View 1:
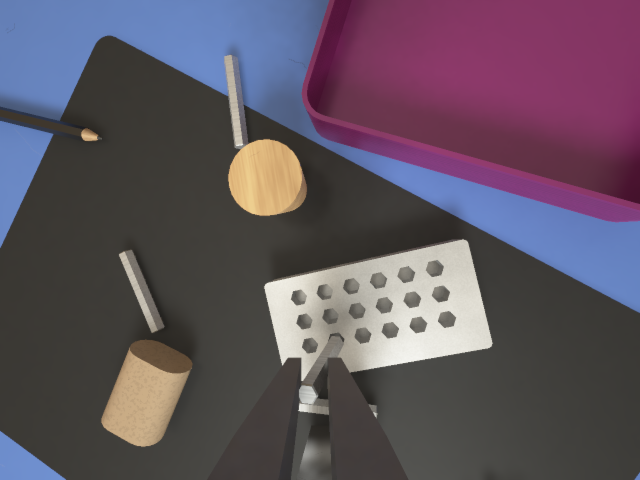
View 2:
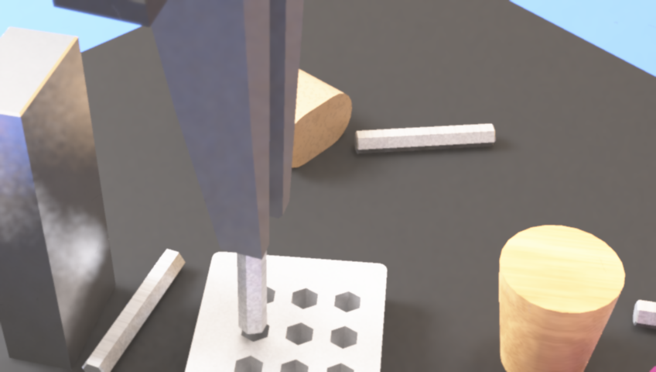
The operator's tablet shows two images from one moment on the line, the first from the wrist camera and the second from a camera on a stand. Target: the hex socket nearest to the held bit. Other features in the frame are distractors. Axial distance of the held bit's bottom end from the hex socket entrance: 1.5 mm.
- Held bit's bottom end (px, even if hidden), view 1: (336, 342)
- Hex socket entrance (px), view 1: (336, 340)
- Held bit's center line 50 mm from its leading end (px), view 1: (308, 391)
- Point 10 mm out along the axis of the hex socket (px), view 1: (334, 347)
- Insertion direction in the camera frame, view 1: [0.14, -0.01, 0.99]
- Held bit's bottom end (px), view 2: (252, 326)
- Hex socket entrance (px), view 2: (255, 330)
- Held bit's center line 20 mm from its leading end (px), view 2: (251, 272)
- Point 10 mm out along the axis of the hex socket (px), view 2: (254, 306)
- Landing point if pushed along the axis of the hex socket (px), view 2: (253, 329)
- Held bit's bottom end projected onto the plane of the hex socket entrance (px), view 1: (336, 342)
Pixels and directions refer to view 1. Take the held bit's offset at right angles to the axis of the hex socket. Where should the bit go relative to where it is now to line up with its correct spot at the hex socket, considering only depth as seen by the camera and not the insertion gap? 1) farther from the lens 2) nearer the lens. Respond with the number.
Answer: 2
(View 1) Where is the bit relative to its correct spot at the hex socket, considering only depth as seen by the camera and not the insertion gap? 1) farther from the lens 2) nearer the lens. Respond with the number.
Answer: 1
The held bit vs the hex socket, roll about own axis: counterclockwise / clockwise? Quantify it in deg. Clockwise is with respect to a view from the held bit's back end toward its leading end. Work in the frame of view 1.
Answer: Clockwise, 13 deg
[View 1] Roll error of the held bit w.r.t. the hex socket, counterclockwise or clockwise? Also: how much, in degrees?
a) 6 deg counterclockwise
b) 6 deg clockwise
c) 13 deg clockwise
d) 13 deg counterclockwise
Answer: c
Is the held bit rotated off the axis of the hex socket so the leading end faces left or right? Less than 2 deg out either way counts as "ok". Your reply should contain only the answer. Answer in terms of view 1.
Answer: Right
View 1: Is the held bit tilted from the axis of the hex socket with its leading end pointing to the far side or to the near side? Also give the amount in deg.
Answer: Near side, 3 deg
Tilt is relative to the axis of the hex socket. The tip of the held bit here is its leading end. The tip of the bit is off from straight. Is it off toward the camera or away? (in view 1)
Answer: toward
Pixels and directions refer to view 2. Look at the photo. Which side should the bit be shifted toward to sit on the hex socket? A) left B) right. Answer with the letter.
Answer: B
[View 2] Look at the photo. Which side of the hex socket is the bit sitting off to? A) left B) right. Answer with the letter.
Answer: A
